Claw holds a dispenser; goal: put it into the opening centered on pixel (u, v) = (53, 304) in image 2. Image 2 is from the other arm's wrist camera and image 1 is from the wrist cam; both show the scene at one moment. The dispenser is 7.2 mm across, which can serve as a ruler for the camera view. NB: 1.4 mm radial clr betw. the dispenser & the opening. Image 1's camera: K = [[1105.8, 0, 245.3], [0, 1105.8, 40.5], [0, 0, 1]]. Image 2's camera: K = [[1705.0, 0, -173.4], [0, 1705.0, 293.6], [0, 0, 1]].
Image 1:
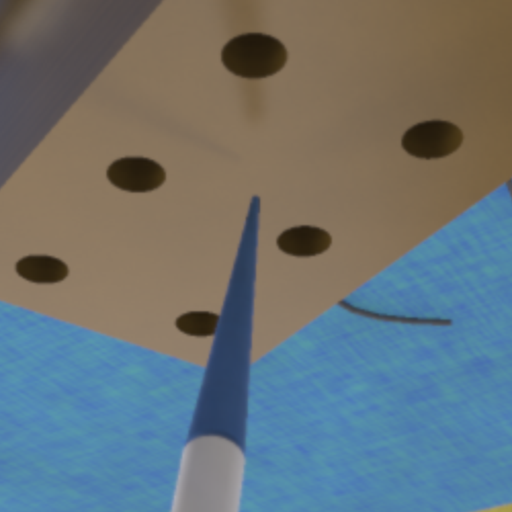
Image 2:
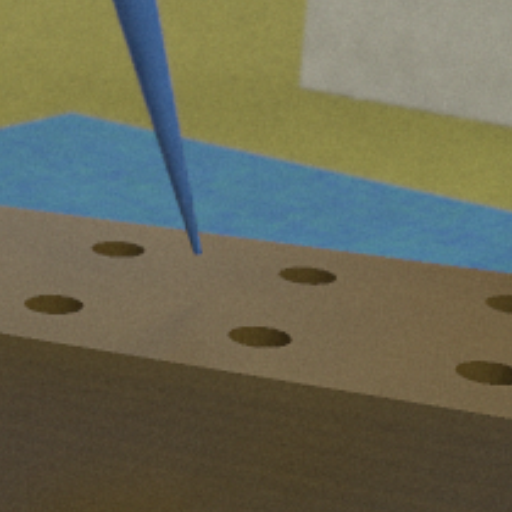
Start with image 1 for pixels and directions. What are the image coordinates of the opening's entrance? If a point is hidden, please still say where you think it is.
(254, 56)

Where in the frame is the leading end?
(255, 199)

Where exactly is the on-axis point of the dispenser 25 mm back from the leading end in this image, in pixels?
(238, 303)

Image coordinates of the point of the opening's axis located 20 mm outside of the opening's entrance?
(254, 164)

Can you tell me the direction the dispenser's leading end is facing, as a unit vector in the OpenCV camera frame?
[0.10, -0.45, 0.89]

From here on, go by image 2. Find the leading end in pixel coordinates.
(197, 253)

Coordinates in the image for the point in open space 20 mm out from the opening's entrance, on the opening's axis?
(58, 189)

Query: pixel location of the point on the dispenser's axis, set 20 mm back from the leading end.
(171, 147)

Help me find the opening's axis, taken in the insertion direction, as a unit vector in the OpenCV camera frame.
[0.00, 0.95, 0.32]

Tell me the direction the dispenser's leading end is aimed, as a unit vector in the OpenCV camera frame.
[0.31, 0.84, 0.44]

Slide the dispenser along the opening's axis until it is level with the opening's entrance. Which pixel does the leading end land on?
(194, 297)

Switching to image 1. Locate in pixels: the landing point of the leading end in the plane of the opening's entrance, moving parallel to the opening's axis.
(255, 159)

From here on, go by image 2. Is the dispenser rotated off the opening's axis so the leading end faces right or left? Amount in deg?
16.1° right

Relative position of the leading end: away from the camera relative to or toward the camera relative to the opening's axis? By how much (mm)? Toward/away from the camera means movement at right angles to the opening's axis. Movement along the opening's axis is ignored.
7.7 mm away

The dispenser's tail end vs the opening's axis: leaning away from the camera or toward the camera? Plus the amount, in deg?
11.6° toward

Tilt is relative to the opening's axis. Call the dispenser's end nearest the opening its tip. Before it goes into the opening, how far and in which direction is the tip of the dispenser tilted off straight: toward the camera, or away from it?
11.6° away from the camera

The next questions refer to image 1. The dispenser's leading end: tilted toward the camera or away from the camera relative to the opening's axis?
away

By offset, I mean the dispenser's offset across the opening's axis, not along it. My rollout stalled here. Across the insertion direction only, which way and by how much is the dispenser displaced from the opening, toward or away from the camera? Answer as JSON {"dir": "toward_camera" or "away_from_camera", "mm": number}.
{"dir": "away_from_camera", "mm": 24.5}
